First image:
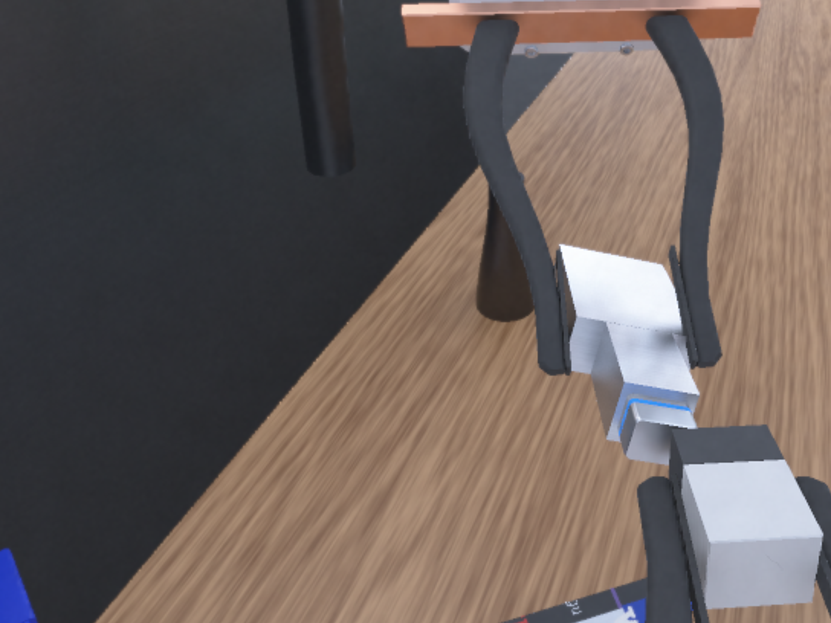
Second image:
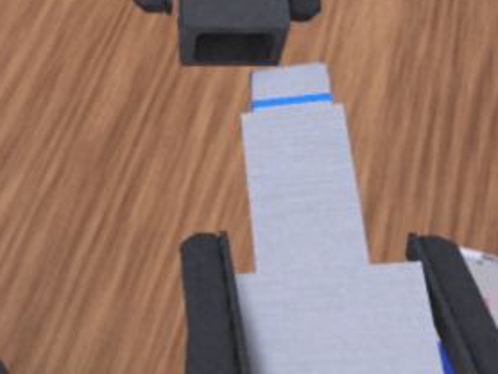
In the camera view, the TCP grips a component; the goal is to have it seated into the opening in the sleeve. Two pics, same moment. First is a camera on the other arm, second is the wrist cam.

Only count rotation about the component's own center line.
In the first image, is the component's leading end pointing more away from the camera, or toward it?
toward
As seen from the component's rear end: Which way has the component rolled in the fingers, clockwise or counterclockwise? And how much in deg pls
counterclockwise, 15°
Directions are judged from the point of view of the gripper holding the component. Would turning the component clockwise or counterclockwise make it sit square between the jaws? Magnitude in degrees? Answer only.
clockwise, 15°
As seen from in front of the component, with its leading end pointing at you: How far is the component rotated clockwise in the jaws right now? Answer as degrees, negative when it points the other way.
15
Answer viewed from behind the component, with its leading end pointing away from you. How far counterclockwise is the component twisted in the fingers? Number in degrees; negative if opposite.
15
